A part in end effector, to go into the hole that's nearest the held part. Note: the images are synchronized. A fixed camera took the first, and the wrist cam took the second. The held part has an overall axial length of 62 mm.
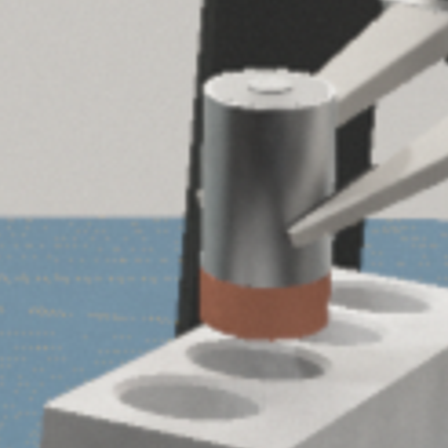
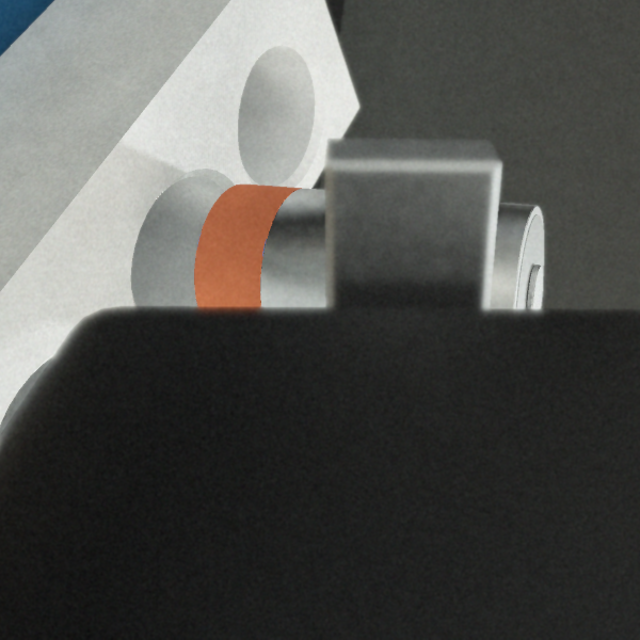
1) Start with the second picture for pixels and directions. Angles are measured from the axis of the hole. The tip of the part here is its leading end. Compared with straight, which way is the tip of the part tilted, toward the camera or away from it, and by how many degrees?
Toward the camera, 4°
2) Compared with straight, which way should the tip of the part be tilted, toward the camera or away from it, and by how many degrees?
Away from the camera, 4°
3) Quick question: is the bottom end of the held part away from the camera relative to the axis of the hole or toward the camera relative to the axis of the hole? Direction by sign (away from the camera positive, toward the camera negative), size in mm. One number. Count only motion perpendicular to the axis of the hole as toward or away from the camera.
-0.5
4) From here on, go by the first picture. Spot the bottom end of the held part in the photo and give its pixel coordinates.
x=264, y=317
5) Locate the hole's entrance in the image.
x=258, y=359
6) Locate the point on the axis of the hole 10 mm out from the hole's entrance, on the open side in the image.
x=261, y=321
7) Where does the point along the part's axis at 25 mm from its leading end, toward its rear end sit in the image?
x=267, y=225
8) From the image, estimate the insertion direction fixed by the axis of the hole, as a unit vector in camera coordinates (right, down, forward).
[-0.07, 0.99, 0.15]
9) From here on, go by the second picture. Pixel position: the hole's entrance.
x=194, y=256
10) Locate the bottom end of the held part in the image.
x=237, y=262
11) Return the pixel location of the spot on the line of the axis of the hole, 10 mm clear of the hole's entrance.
x=232, y=266
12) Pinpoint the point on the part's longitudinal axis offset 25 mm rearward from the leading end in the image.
x=347, y=275
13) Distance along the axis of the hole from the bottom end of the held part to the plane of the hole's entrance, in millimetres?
11.2 mm
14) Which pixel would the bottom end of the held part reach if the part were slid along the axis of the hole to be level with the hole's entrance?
x=194, y=251
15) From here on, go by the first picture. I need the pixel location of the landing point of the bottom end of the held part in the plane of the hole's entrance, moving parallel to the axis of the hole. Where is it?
x=261, y=360
